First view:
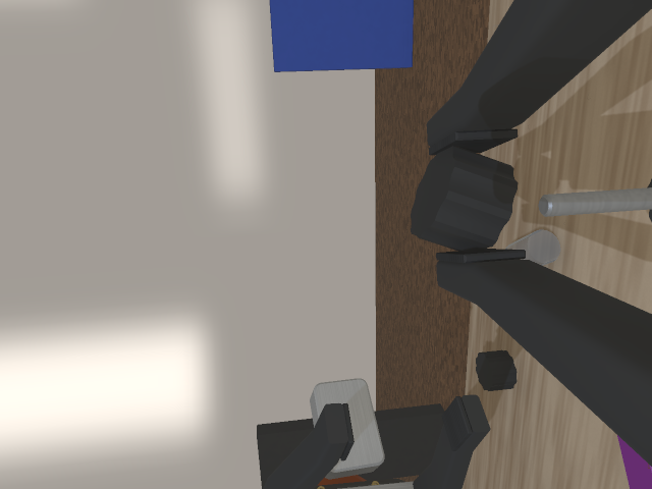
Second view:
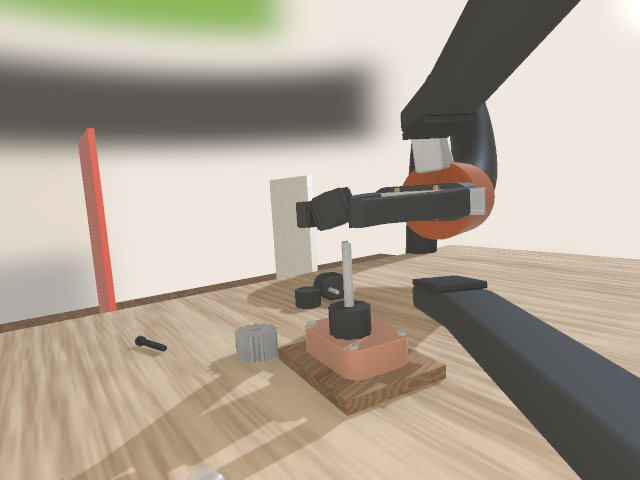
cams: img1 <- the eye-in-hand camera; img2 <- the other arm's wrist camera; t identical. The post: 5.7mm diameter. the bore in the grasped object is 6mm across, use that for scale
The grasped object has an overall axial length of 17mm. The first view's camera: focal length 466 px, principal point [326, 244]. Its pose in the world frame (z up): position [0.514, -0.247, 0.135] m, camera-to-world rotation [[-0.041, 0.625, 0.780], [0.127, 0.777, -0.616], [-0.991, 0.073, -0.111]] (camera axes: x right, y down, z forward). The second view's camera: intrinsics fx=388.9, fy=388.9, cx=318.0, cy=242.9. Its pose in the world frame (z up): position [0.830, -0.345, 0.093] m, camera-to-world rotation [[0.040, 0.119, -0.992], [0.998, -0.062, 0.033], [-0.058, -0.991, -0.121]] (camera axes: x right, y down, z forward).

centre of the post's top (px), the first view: [543, 205]
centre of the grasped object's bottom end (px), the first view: [488, 210]
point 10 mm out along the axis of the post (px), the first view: [506, 208]
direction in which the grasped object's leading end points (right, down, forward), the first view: [0.95, 0.30, 0.13]
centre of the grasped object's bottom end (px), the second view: [338, 222]
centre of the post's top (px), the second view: [346, 241]
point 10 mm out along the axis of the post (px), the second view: [345, 224]
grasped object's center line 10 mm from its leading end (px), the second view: [333, 207]
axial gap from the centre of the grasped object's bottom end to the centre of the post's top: 11.6 mm
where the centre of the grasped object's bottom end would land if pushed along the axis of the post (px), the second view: [339, 242]
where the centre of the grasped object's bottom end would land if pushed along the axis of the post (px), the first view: [529, 207]

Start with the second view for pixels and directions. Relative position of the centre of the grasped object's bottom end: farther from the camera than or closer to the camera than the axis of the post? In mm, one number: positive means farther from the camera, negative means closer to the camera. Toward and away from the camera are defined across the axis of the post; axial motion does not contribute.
-5.6

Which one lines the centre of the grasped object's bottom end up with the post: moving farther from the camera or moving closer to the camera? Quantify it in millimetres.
5.6 mm farther

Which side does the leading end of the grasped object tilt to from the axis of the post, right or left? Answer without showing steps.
right

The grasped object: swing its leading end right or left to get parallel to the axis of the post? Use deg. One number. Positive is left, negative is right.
17

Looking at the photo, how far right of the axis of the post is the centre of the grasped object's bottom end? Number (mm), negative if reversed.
-3.7

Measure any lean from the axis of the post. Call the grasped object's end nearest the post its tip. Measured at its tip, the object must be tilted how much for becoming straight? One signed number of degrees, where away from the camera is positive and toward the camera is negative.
+13°

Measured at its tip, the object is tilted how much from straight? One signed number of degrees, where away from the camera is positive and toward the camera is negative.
-13°

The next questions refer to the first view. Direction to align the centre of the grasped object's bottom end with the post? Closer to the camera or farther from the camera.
closer

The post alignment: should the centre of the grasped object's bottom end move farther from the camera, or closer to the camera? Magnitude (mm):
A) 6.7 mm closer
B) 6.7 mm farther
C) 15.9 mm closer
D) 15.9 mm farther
A
